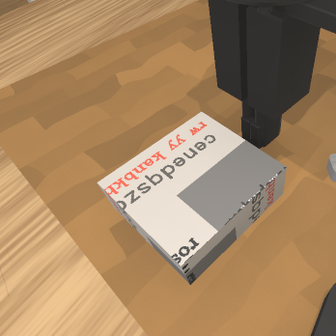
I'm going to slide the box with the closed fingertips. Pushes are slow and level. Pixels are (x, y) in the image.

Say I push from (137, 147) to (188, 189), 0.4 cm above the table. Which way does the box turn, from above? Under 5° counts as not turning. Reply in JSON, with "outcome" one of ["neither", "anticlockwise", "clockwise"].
{"outcome": "neither"}
